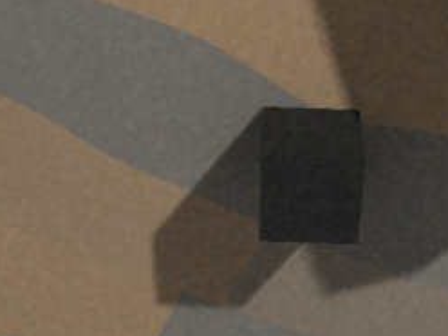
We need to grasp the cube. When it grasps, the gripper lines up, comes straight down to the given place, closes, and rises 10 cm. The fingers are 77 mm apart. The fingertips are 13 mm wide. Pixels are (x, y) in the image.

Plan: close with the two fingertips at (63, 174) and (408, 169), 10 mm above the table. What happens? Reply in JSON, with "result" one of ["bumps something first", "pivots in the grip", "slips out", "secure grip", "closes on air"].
{"result": "secure grip"}
